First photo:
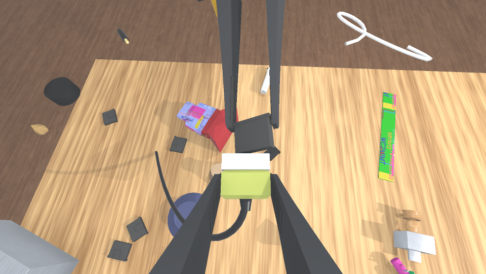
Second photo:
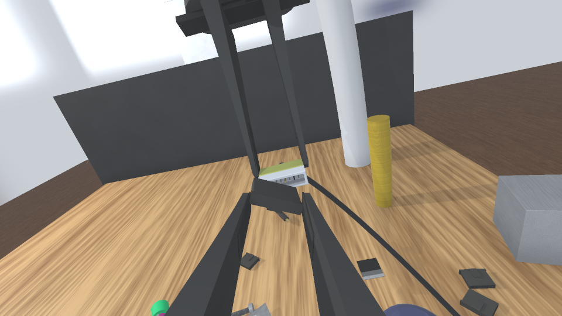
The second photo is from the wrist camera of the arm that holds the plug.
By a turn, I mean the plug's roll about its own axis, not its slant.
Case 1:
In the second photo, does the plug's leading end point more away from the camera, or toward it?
away

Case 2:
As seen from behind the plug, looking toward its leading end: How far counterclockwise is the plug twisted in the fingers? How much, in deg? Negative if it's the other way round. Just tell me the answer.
-16

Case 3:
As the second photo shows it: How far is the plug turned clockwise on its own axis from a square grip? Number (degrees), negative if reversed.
16

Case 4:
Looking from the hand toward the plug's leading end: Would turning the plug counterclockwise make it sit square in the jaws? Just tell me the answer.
yes
